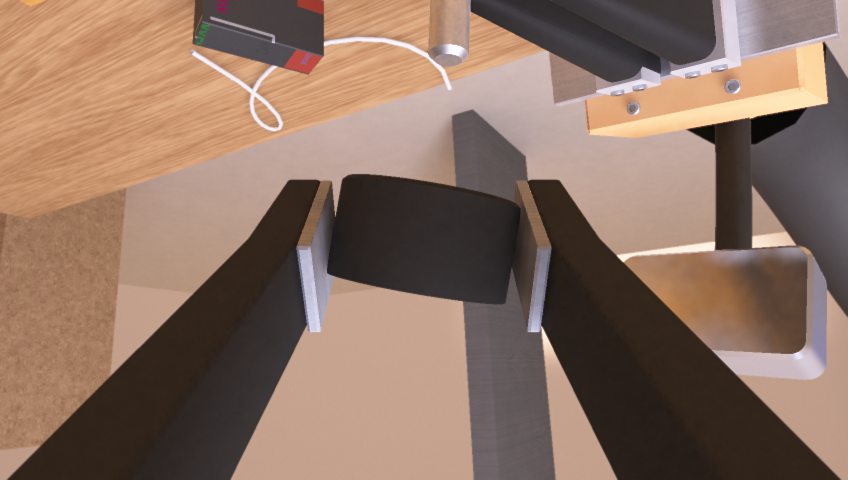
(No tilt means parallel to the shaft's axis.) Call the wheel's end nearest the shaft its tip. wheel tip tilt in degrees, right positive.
7
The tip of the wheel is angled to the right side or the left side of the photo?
It is angled to the right side.
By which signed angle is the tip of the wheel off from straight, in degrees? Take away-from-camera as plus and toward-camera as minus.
-7°
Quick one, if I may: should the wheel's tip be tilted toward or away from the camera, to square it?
Away
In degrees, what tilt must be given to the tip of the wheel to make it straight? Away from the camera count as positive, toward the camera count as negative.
+7°
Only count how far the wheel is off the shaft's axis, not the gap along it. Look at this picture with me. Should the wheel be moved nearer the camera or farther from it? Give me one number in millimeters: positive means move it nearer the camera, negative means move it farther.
+10.0 mm
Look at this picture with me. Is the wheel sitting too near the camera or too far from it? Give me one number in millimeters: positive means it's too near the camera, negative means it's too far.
-10.0 mm
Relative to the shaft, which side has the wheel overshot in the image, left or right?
Left
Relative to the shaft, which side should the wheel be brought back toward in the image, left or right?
Right
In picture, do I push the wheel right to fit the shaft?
Yes
